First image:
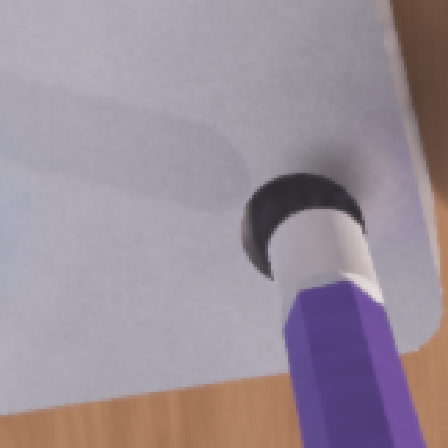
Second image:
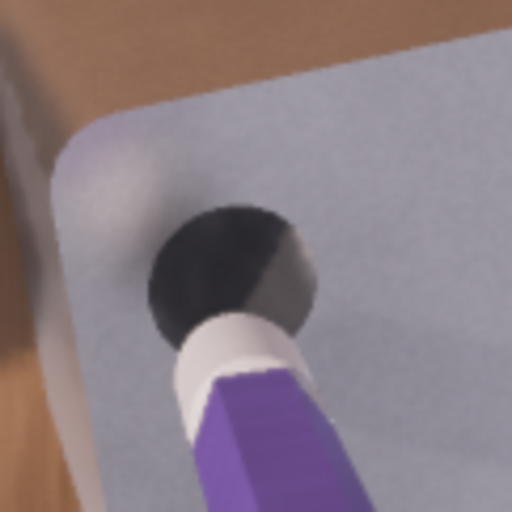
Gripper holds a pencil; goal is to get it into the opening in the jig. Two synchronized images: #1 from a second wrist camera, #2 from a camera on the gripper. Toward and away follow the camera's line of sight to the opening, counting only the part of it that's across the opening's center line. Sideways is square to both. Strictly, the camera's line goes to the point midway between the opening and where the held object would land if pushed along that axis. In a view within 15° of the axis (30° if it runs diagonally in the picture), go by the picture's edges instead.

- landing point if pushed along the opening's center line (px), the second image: (206, 312)
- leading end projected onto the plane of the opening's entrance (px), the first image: (320, 214)
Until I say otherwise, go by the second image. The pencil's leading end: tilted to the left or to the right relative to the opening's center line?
right
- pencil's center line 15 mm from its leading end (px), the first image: (336, 331)
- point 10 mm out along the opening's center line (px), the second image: (271, 356)
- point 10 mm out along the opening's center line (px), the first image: (295, 263)
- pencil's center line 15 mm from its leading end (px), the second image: (266, 447)
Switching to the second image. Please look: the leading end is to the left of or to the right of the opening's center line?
left
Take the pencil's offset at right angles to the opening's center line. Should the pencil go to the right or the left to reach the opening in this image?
The right
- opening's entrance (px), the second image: (233, 286)
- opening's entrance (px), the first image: (302, 232)
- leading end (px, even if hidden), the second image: (240, 379)
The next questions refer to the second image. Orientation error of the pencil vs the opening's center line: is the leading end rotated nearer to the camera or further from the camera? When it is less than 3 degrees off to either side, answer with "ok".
further
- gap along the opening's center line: 9.4 mm
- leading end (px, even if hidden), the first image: (315, 242)
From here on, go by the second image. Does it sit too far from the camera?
Yes.
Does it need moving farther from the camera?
No.
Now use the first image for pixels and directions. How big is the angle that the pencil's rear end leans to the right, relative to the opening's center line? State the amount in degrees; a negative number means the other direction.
14
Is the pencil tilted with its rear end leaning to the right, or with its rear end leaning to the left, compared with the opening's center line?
right
